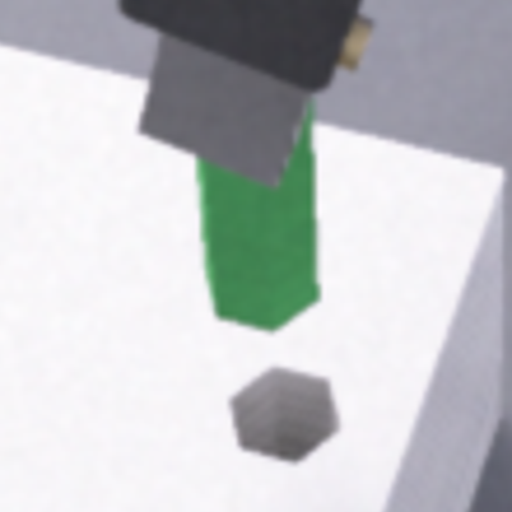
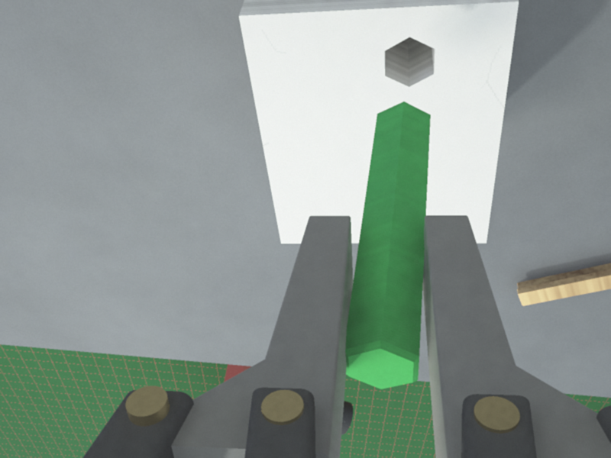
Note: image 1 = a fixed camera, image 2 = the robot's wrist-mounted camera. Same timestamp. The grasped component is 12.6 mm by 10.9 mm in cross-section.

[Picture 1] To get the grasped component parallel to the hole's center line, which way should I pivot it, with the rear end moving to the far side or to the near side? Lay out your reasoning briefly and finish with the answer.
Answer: Tip at x=262, y=290
10 mm back along its center line: x=258, y=230
If it were straight, that would be at x=257, y=235
The difference has a component of 5.1 px to the far side
At about 8.2 px/mm, that's 5.1 / 8.2 = 0.6 mm
Its rear end leans asin(0.6 / 10) = 3° that way, so its tip points to the near side
Answer: near side
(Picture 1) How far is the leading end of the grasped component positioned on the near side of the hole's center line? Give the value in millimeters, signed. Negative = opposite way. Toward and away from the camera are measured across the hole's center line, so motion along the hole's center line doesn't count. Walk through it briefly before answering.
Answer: Picture 1: tip at x=262, y=290, hole at x=285, y=413
Picture 2: tip at x=403, y=124, hole at x=409, y=62
Let g be the gap along the axis, d the offset away from picture 1's camera, and s the offset to the right in picture 1
s ≈ -1.2 mm
In picture 1 it looks 12.9 mm out along the axis: 0.52 g + 0.85 d = 12.9
In picture 2 it looks -1.6 mm across the axis (right is positive): -0.94 d - 0.35 s = -1.6
Solving: g = 21.3 mm, d = 2.1 mm
Answer: -2.1
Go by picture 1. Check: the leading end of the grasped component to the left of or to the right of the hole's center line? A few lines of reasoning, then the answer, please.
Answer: Tip at x=262, y=290, hole at x=285, y=413
Gap along the axis ≈ 21.1 mm
Pushed straight in, it lands at x=272, y=398
Its miss has a component of 11.1 px left
Scale that way ≈ 9.33 px/mm
Offset = 11.1 / 9.33 = 1.2 mm
Answer: left
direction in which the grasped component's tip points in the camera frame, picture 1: [-0.07, 0.57, 0.82]
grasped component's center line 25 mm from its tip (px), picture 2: x=396, y=205
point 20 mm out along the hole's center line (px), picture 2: x=411, y=113
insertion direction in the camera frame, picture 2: [0.09, -0.71, 0.70]
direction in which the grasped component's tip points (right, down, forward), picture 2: [0.16, -0.71, 0.69]
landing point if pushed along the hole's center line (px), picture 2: x=402, y=70
